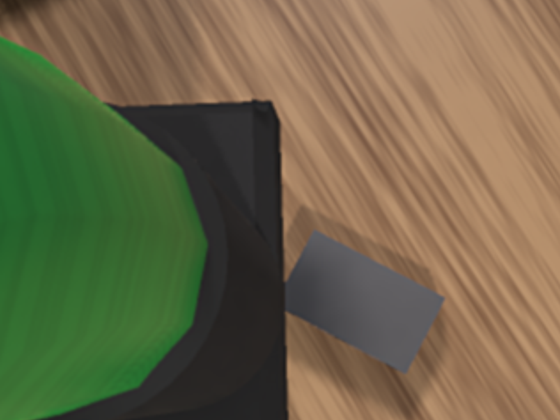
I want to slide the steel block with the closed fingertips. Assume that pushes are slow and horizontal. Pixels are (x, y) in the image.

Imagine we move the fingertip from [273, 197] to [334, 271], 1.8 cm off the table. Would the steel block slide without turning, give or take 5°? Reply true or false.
true
